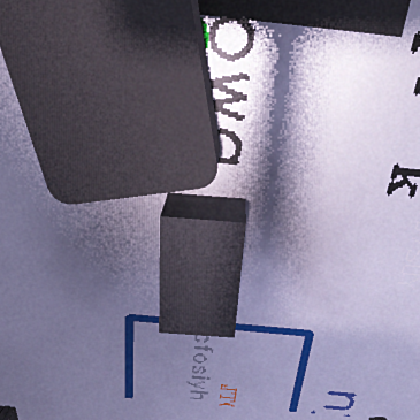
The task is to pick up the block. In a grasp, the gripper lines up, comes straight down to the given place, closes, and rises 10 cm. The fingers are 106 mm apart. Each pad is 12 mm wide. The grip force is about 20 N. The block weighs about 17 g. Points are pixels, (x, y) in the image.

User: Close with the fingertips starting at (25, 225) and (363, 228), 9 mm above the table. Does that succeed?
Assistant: Yes.
